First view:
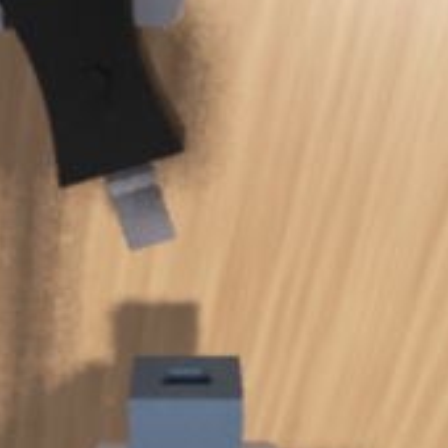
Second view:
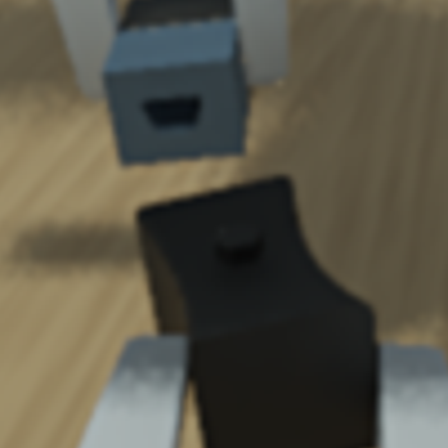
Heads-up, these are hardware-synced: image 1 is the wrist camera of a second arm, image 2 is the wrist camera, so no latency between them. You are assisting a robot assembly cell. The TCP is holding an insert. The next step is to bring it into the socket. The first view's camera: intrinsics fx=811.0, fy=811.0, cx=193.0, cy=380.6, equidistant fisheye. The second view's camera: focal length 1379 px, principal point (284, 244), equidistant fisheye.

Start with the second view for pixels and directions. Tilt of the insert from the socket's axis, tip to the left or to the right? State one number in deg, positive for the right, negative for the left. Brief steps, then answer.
Tip at (199, 206)
30 mm back along its center line: (254, 324)
If it were straight, that would be at (177, 339)
The difference has a component of 72.3 px to the right
At about 9.25 px/mm, that's 72.3 / 9.25 = 7.8 mm
Its tail end leans asin(7.8 / 30) = 15° that way, so its tip points to the left
Answer: -15

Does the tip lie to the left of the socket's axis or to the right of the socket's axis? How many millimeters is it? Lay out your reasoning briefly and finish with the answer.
Tip at (199, 206), socket at (173, 114)
Gap along the axis ≈ 22.5 mm
Pushed straight in, it lands at (212, 130)
Its miss has a component of 41.4 px to the right
Scale that way ≈ 7.1 px/mm
Offset = 41.4 / 7.1 = 5.8 mm
Answer: 5.8 mm right

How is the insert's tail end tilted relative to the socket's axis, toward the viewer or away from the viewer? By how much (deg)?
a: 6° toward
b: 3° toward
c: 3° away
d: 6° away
a
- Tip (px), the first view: (153, 240)
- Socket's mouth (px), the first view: (186, 376)
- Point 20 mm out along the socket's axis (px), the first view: (186, 262)
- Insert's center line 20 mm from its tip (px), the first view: (113, 121)
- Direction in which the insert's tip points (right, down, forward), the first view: [0.28, 0.84, 0.47]
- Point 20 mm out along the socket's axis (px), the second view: (158, 180)
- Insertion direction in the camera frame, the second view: [0.03, -0.50, 0.86]
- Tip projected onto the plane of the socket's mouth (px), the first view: (156, 368)
